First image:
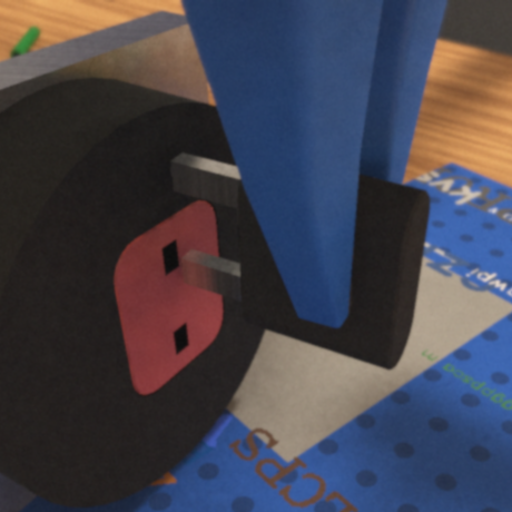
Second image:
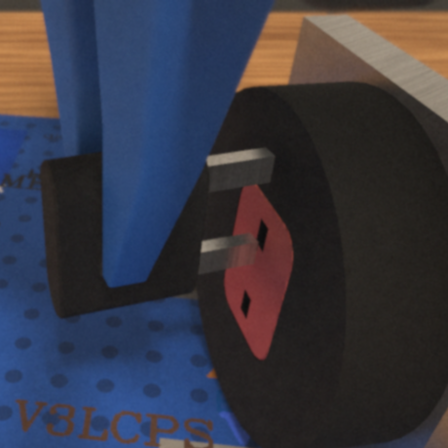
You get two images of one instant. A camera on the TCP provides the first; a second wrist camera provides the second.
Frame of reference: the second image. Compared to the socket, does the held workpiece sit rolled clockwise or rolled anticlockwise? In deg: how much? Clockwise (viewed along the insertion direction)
Anticlockwise, 1.1°
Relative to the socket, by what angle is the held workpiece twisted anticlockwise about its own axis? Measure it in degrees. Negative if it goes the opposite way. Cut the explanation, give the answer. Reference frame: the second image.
1.1
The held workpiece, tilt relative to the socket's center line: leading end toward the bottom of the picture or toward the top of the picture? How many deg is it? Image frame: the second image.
Up, 5.1°
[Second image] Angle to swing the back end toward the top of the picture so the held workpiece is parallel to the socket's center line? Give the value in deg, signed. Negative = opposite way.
5.1
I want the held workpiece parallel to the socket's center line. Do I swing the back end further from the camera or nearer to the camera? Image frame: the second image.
Further
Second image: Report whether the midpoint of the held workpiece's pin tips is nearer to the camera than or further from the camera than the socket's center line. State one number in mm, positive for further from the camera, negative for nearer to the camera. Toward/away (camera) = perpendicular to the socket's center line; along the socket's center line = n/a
-13.4
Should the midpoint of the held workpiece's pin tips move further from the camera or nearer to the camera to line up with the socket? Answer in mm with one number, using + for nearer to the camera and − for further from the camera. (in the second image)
-13.4
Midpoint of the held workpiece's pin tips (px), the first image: (181, 220)
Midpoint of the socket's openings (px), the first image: (176, 300)
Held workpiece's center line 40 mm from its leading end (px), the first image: (364, 273)
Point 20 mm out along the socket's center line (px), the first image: (250, 330)
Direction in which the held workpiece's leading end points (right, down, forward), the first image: [-0.91, -0.29, 0.30]
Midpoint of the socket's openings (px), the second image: (253, 271)
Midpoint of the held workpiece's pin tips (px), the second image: (261, 208)
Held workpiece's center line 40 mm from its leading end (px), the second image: (91, 237)
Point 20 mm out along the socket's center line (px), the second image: (175, 278)
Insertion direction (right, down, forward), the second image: [0.99, -0.09, 0.13]
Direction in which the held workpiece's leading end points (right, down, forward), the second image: [0.96, -0.18, 0.21]
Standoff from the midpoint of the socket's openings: 2.5 mm
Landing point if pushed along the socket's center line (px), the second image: (272, 207)
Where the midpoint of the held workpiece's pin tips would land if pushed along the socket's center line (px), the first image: (171, 217)
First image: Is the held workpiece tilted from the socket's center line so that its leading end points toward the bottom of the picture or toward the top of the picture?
Down
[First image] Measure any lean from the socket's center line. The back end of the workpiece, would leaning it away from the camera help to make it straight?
No
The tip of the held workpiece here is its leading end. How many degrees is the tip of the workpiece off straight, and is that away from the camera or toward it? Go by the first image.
5.8°, toward the camera
